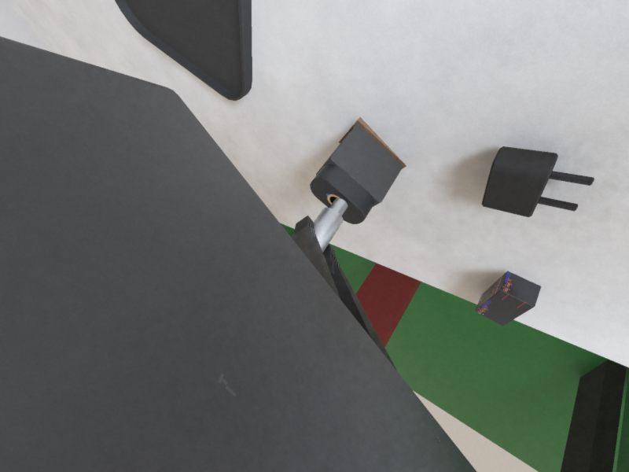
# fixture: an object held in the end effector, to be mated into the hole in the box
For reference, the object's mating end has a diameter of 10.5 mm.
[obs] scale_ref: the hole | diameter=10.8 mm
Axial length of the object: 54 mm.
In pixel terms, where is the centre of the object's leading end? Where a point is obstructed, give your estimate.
(342, 202)

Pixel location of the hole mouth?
(335, 201)

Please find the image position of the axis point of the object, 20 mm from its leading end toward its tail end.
(328, 222)

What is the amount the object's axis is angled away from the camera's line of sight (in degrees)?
57

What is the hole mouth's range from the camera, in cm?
21.1 cm

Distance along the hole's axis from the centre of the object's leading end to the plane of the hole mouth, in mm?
2 mm

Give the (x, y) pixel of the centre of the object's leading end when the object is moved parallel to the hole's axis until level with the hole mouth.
(343, 199)

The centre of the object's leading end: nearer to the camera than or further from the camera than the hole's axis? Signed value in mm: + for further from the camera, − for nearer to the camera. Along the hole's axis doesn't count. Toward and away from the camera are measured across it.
-8

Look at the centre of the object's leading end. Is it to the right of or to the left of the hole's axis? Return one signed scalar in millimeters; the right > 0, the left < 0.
4

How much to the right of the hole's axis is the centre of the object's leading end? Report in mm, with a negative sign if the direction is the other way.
4

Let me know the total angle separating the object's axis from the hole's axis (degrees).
0
